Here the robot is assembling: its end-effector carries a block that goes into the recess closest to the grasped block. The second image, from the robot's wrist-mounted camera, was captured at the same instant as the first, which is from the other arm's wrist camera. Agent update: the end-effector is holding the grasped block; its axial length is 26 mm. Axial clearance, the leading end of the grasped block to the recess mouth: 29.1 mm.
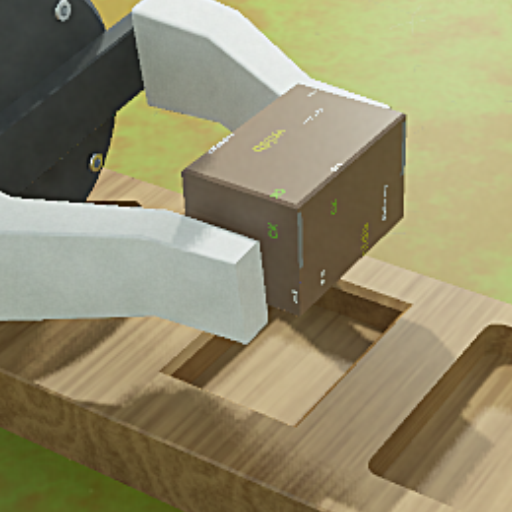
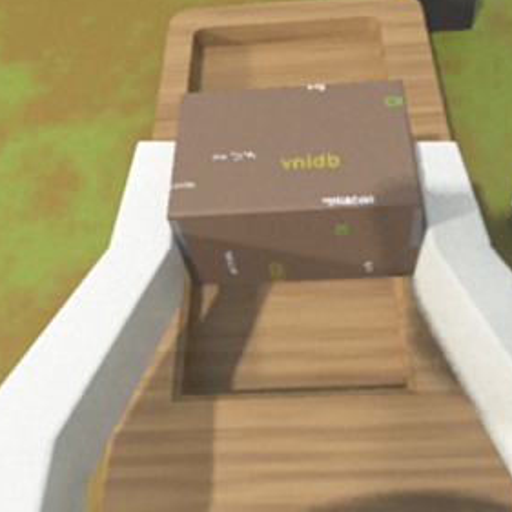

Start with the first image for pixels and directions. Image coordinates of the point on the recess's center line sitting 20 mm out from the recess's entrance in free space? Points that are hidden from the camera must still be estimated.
(286,265)
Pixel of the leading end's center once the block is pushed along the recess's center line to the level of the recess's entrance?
(302,355)
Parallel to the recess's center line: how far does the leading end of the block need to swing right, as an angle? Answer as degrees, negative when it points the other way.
0
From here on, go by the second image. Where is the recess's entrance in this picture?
(291,312)
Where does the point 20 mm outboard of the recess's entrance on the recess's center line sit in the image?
(283,271)
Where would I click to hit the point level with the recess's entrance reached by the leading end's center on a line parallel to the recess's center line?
(309,285)
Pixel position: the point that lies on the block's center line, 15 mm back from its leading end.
(295,177)
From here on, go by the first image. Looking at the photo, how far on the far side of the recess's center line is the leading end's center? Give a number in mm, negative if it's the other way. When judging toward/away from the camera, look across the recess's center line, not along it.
-7.2
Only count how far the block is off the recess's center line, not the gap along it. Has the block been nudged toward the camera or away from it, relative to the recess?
Toward it
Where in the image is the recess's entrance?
(289,337)
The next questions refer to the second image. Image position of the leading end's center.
(300,219)
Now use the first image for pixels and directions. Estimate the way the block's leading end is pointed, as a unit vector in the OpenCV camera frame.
[0.02, 0.75, 0.67]
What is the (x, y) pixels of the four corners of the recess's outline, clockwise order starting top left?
(169,369), (285,264), (403,305), (293,420)
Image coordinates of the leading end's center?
(299,248)
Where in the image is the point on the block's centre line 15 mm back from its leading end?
(298,187)
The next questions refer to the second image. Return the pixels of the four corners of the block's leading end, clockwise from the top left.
(205,172), (394,162), (411,274), (197,284)
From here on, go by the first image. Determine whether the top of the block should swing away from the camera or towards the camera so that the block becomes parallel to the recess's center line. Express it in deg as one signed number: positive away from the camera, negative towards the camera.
0
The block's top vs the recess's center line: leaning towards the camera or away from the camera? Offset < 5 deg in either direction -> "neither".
neither
